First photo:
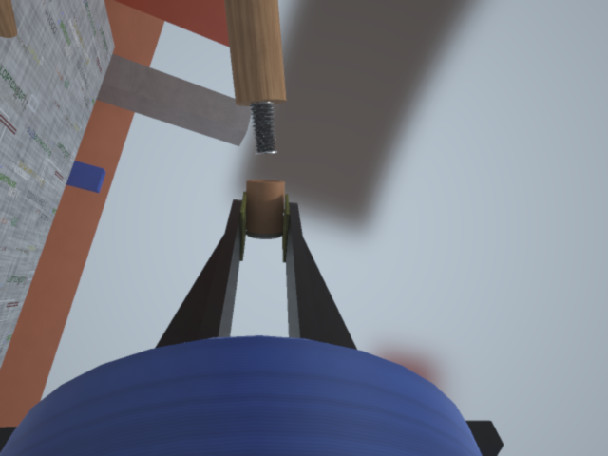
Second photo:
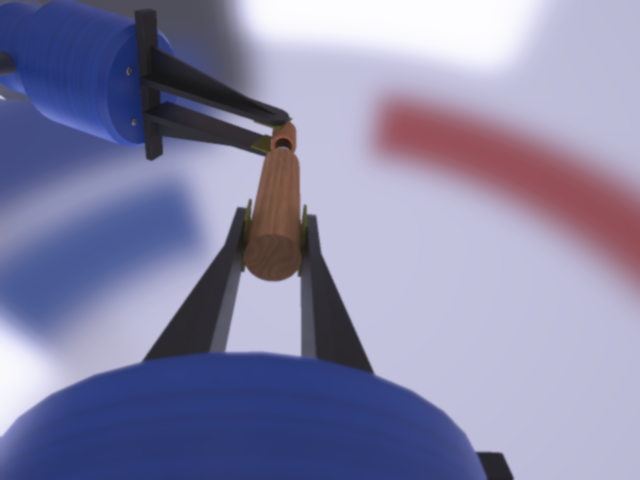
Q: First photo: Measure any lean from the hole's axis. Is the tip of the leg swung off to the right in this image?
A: Yes.
